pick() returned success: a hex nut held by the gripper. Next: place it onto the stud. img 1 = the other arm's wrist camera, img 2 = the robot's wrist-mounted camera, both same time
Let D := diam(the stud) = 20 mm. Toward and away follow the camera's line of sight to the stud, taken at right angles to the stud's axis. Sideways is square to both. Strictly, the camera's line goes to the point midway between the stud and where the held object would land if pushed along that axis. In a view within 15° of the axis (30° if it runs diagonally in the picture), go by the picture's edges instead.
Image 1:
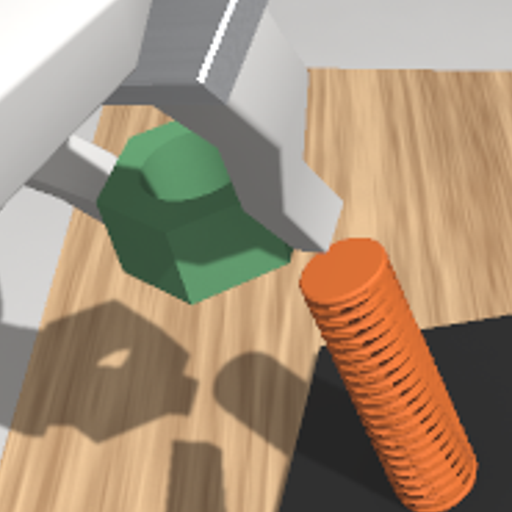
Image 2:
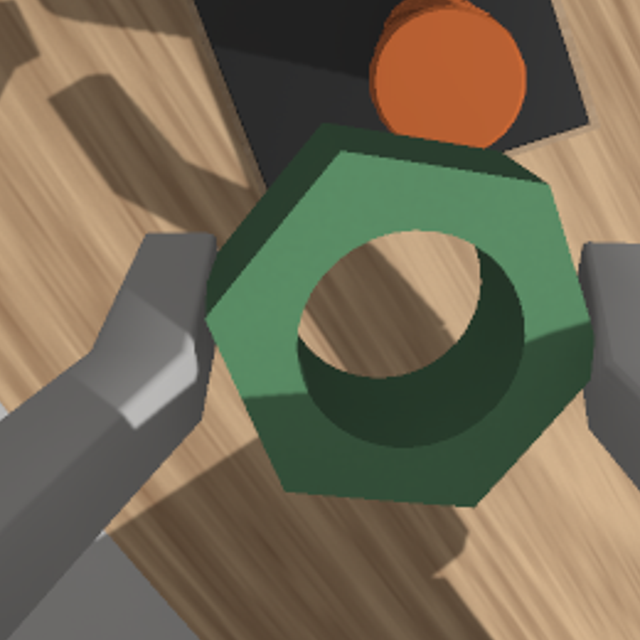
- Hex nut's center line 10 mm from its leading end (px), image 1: [205, 192]
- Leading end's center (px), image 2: [384, 286]
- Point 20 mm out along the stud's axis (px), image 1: [307, 191]
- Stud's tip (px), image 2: [448, 82]
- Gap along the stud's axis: 0.0248 m
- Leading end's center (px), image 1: [218, 233]
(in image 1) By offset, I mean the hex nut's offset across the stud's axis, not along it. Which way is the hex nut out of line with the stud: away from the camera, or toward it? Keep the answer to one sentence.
It is out of line toward the camera.
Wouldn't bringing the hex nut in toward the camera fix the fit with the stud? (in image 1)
No
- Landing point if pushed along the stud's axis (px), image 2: [388, 225]
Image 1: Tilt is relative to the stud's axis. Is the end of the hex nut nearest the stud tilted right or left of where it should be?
left
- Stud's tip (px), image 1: [341, 267]
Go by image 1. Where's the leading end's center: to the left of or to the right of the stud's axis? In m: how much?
0.0187 m left
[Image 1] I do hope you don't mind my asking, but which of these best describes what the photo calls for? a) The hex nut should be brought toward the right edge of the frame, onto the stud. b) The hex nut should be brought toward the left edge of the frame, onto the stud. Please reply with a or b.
a
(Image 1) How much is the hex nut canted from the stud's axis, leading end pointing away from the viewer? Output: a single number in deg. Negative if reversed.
7
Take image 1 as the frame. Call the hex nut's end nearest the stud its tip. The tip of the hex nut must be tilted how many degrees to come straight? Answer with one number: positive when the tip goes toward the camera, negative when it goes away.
+7°
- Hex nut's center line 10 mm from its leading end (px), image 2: [400, 317]
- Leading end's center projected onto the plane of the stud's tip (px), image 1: [267, 330]
